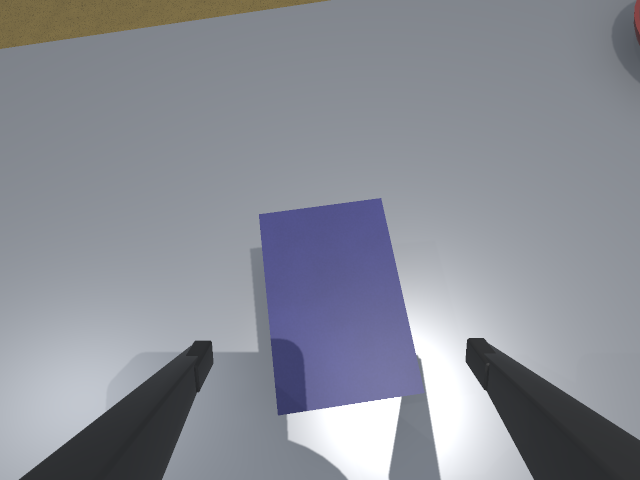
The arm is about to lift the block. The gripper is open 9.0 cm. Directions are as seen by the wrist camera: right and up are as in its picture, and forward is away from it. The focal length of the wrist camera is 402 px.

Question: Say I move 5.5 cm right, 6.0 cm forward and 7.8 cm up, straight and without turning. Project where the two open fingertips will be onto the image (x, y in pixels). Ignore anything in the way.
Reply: [353, 165] and [532, 163]

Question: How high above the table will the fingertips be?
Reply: 4.0 cm

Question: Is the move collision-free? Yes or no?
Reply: No

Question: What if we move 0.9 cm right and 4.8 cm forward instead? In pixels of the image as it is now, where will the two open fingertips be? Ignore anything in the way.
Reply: [258, 323] and [447, 322]

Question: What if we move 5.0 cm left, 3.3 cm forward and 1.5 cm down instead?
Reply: [119, 364] and [324, 362]

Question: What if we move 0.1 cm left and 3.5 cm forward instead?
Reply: [231, 330] and [434, 328]
